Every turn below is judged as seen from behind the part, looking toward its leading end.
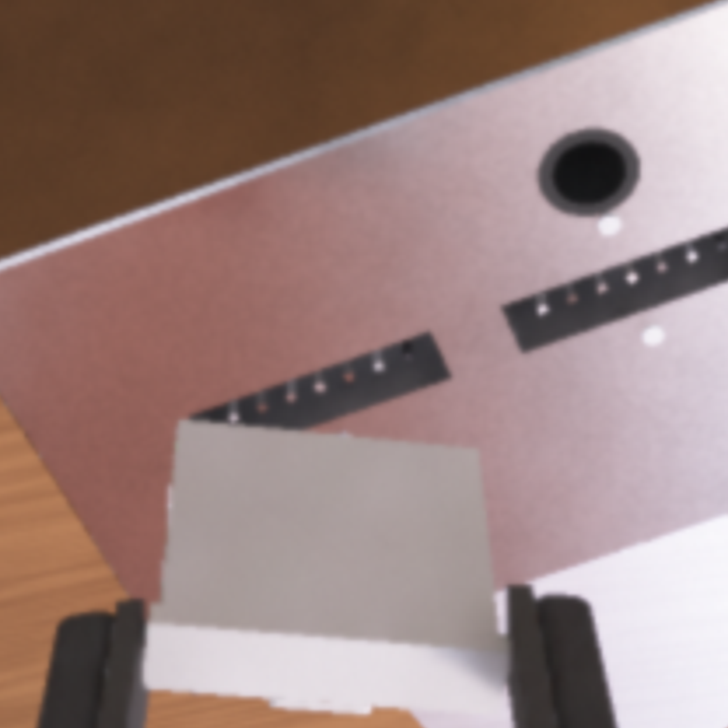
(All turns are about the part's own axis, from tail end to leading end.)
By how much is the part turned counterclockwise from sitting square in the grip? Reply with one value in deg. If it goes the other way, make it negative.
-9.2
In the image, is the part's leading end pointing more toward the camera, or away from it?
Away
